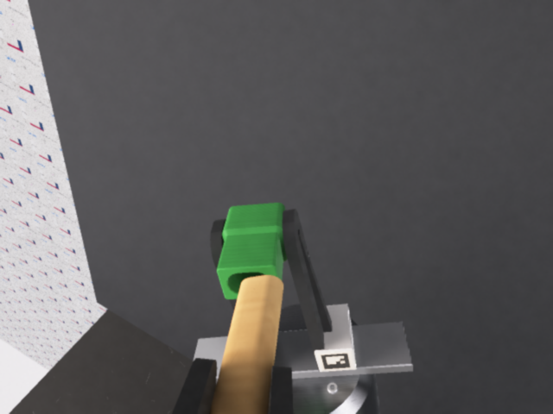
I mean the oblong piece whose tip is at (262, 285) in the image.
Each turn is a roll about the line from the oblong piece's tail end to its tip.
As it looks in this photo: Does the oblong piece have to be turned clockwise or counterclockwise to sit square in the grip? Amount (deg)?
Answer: Clockwise, 22°

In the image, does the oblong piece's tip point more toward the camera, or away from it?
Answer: Away

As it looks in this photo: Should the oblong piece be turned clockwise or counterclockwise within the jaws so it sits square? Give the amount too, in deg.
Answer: Clockwise, 22°

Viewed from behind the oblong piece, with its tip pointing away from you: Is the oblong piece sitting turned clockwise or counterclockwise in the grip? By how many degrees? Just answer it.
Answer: Counterclockwise, 22°

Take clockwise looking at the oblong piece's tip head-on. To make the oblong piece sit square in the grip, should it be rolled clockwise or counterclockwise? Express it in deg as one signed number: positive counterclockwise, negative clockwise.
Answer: 22
